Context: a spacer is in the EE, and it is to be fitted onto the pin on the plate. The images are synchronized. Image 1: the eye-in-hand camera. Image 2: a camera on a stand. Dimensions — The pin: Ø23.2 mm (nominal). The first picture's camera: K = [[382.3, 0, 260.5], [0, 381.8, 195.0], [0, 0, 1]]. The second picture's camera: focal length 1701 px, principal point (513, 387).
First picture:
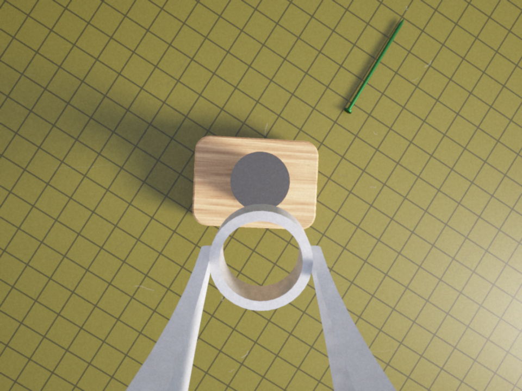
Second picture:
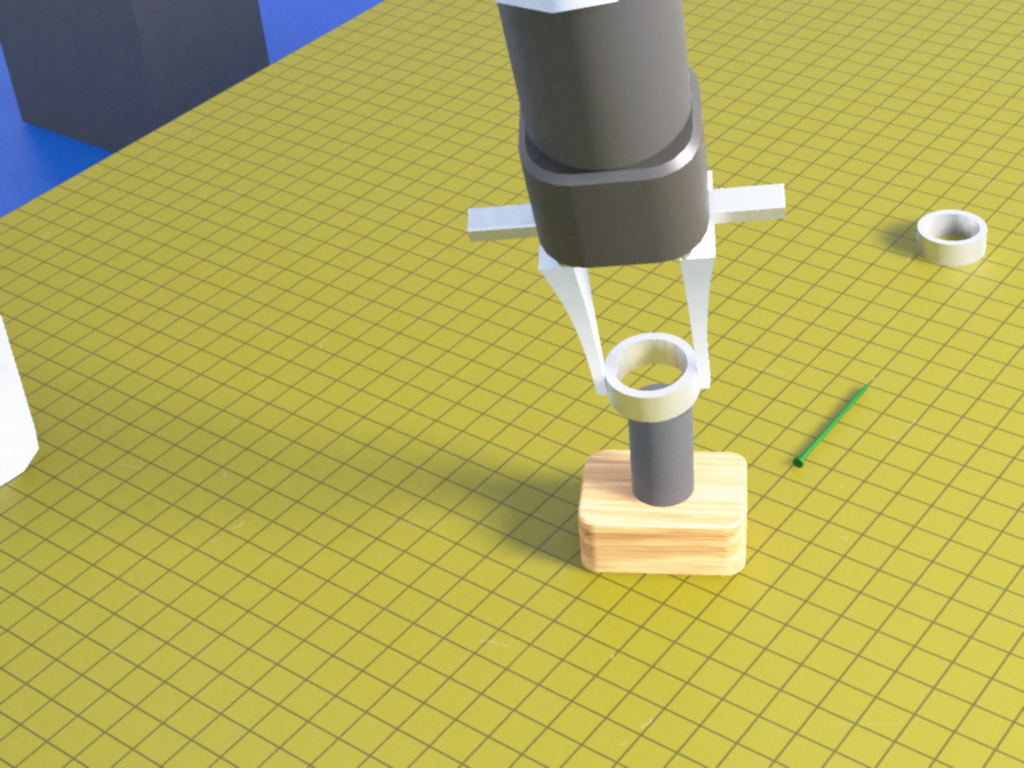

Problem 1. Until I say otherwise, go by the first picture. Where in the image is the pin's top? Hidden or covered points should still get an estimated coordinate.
(260, 181)
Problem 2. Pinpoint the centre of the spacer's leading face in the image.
(260, 249)
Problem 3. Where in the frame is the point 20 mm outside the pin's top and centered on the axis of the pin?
(263, 179)
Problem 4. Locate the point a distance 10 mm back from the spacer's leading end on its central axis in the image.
(260, 259)
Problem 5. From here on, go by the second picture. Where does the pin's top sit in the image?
(659, 402)
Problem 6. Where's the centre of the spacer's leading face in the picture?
(653, 389)
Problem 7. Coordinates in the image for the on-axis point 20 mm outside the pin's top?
(657, 356)
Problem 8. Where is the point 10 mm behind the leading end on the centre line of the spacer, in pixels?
(650, 368)
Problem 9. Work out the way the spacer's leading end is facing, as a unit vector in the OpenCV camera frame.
[0.15, 0.71, 0.69]
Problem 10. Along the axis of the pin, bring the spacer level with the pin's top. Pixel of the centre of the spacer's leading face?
(656, 442)
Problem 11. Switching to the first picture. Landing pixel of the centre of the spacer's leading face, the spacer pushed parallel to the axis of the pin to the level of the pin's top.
(257, 241)
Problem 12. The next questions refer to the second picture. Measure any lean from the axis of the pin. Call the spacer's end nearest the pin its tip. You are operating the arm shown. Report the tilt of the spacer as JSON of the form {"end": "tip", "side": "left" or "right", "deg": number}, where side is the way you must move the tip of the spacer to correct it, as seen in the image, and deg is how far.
{"end": "tip", "side": "left", "deg": 3}
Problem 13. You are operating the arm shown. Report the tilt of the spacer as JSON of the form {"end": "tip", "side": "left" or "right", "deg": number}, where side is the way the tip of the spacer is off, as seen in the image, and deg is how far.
{"end": "tip", "side": "right", "deg": 3}
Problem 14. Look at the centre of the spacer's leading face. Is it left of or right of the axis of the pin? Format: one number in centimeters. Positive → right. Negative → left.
-0.19
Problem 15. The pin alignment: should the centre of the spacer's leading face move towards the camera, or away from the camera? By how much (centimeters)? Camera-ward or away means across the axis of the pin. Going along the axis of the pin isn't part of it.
Away, 2.32 cm
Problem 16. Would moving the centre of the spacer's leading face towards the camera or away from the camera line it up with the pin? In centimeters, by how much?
Away, 2.32 cm
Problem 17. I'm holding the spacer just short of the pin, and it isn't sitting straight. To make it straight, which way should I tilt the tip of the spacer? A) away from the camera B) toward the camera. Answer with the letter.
B
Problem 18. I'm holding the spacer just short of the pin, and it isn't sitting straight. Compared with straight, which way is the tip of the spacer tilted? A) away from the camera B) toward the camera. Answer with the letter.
A
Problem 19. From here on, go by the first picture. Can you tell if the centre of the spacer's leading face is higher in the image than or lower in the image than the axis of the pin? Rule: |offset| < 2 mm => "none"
Lower
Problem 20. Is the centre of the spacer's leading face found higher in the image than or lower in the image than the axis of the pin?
Lower
